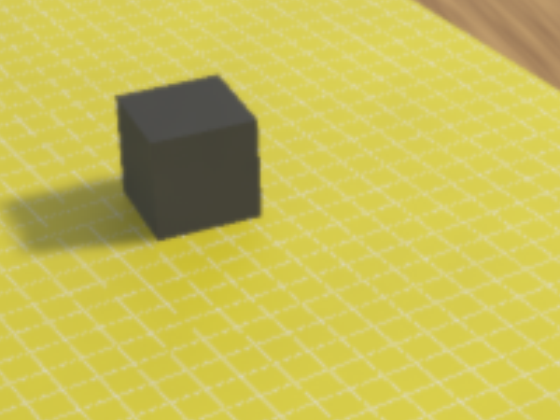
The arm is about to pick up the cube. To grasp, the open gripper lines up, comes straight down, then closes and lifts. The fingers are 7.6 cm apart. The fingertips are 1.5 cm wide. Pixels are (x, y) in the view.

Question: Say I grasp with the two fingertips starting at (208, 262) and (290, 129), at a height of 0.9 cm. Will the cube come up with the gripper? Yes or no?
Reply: No
